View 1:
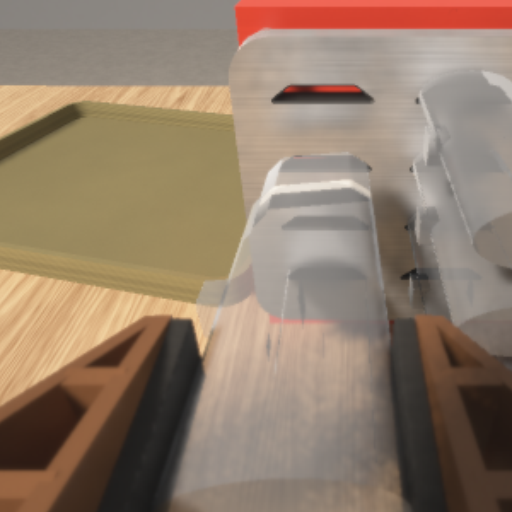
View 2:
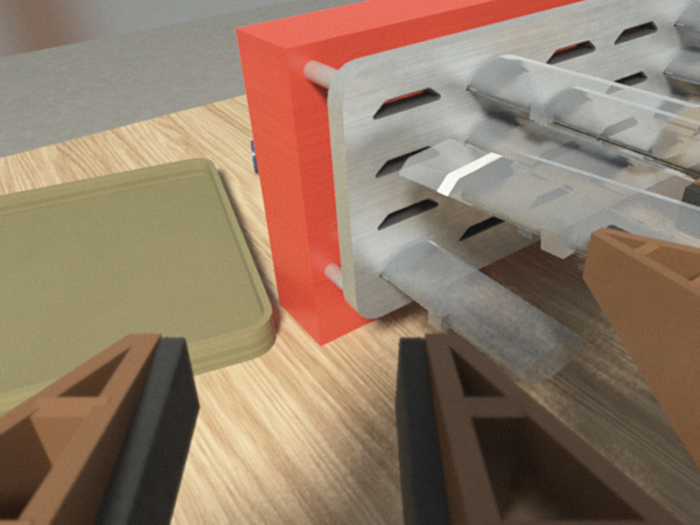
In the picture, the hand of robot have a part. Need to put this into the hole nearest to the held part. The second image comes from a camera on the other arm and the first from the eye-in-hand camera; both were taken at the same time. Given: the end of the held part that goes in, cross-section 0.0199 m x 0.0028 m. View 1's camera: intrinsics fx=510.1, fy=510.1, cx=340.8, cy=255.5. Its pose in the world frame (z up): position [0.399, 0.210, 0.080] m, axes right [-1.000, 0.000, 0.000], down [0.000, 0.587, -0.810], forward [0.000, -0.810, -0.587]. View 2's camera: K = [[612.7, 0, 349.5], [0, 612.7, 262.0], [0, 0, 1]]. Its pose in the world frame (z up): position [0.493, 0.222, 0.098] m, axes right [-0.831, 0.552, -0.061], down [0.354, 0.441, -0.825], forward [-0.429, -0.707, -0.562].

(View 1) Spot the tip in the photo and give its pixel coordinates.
(316, 160)

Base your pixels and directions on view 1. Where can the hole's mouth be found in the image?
(324, 164)

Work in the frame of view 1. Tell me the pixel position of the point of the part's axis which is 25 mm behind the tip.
(310, 217)

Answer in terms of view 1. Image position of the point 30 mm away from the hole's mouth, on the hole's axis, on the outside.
(319, 240)

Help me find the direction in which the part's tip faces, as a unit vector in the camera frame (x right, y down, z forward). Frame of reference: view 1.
[0.00, -0.52, 0.86]

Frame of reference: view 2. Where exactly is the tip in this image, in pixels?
(429, 153)

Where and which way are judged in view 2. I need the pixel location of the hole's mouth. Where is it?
(408, 159)

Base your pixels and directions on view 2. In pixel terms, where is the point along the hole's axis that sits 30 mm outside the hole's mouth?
(491, 203)

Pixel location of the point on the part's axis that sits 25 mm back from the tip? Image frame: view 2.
(505, 181)

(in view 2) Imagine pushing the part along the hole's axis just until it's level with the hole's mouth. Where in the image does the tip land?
(404, 141)

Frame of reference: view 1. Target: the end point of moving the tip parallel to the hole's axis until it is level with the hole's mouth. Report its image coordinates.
(318, 141)

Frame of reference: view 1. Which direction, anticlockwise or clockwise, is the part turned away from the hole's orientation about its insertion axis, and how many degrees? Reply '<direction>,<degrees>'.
anticlockwise,5.1

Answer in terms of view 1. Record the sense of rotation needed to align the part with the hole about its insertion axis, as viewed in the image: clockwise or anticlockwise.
clockwise

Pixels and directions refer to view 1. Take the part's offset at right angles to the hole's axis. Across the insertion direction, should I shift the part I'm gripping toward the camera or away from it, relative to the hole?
I should shift it away from the camera.

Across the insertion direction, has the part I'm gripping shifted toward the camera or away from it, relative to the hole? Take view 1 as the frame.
It has shifted toward the camera.

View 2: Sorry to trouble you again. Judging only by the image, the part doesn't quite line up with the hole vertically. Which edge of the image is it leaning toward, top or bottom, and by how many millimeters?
Top, 3.6 mm

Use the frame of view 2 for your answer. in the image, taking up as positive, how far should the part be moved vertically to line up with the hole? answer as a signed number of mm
-3.6 mm
